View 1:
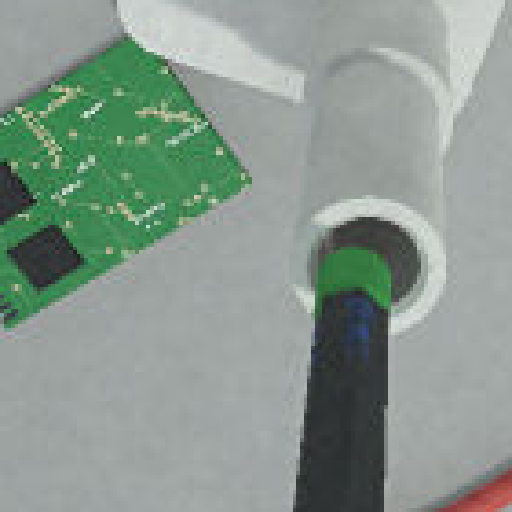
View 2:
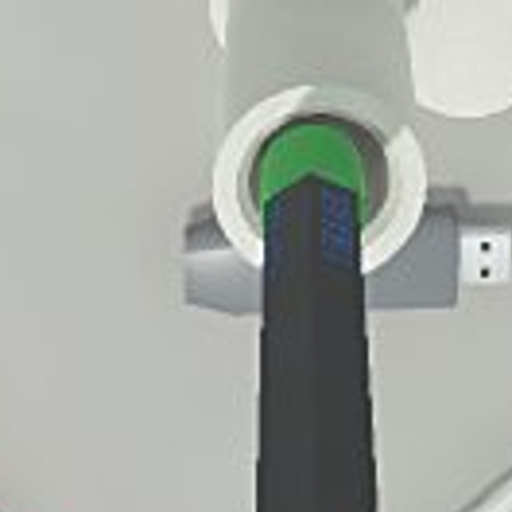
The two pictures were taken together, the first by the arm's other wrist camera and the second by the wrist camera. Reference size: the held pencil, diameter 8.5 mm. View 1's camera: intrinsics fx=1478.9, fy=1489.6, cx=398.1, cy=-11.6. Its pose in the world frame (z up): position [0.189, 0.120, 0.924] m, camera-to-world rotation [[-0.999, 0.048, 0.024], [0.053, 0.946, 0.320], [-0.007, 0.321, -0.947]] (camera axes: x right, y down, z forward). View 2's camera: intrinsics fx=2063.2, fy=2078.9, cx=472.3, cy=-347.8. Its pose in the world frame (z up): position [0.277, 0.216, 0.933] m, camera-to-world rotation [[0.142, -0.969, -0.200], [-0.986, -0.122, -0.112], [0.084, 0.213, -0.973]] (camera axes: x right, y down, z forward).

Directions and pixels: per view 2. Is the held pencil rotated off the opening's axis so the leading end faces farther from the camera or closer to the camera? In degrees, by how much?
0 degrees

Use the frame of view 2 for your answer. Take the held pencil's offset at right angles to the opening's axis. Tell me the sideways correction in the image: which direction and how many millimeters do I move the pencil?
Right, 0.6 mm

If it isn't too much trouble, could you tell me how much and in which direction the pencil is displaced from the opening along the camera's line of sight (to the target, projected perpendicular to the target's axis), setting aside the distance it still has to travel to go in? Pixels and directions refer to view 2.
1.8 mm toward the camera

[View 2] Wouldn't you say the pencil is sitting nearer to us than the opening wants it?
Yes
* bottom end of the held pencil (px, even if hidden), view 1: (354, 276)
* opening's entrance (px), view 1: (368, 268)
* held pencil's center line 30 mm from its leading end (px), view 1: (343, 435)
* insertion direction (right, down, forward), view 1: [0.01, -0.32, 0.95]
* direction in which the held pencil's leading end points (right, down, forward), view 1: [0.01, -0.32, 0.95]
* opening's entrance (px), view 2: (319, 185)
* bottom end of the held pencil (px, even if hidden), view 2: (312, 166)
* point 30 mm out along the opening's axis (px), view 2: (325, 386)
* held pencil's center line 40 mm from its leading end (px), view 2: (317, 450)
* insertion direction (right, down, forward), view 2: [-0.08, -0.21, 0.97]
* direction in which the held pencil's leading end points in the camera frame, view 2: [-0.08, -0.21, 0.97]
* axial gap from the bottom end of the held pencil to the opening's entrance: 0.2 mm
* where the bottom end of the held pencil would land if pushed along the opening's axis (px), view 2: (312, 166)
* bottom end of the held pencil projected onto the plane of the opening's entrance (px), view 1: (354, 275)

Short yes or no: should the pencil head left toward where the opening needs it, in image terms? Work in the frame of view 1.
No

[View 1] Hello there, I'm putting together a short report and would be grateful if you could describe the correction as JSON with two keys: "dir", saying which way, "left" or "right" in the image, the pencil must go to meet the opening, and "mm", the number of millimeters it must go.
{"dir": "right", "mm": 1.6}
